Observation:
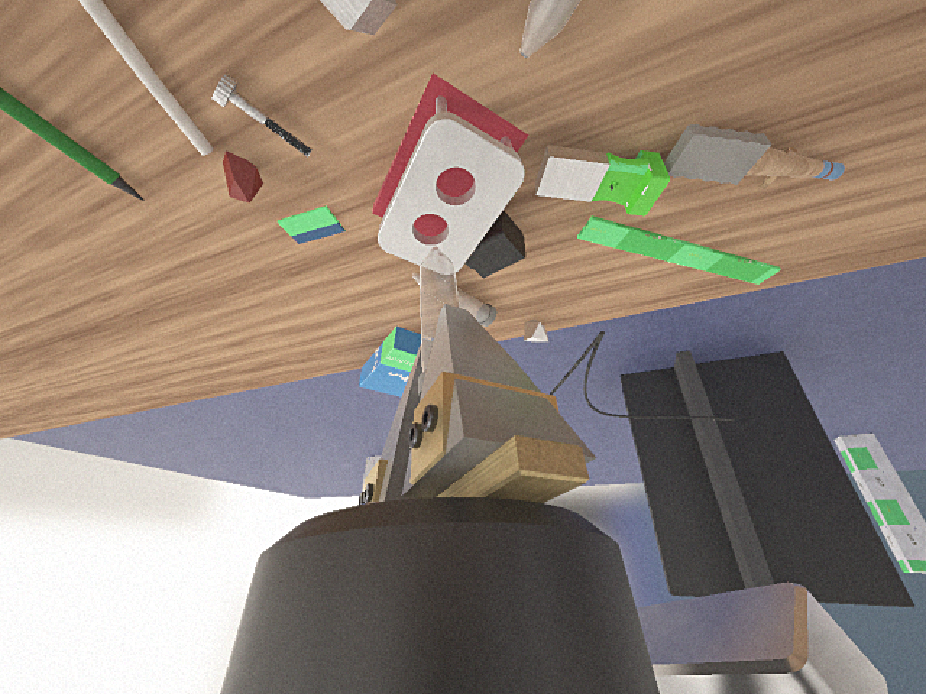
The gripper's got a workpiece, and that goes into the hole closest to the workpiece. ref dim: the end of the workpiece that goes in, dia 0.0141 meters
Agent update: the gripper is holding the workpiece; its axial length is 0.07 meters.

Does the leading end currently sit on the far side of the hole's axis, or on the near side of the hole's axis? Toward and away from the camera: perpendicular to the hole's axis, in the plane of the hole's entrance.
near side

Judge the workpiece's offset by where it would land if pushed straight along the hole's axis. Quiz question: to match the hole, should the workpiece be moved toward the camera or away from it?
Away from it

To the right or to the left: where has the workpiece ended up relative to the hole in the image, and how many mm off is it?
To the right, 2 mm

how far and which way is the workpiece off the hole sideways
2 mm right

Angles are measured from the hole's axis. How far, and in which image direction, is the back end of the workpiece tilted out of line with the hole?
2° to the right

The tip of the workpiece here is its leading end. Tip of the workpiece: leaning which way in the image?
Left

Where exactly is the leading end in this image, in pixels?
(435, 250)

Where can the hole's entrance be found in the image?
(430, 230)

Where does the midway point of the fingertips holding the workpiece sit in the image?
(442, 327)

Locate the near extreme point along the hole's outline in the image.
(430, 213)

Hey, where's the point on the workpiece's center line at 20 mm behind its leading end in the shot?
(438, 282)

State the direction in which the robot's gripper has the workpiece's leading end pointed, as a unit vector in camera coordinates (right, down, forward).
[-0.09, -0.77, 0.63]

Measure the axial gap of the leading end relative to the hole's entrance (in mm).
22

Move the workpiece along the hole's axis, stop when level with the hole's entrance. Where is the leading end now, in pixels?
(435, 220)
